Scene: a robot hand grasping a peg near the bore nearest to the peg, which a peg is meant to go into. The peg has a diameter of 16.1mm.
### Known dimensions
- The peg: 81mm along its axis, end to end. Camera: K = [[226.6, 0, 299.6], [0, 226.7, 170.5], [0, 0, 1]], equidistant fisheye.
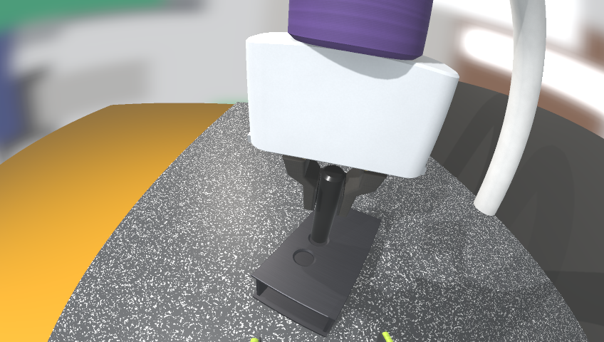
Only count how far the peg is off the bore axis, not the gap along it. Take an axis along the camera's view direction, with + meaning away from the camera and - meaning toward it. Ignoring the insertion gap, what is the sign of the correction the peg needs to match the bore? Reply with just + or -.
+
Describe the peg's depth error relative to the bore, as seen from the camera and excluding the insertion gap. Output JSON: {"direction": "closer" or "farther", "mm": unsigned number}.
{"direction": "closer", "mm": 4.7}
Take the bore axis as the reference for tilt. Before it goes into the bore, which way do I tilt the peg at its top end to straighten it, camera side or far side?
Far side
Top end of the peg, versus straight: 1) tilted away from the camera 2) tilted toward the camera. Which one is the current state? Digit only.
2
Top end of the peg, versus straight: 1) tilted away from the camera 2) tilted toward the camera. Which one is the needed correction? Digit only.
1
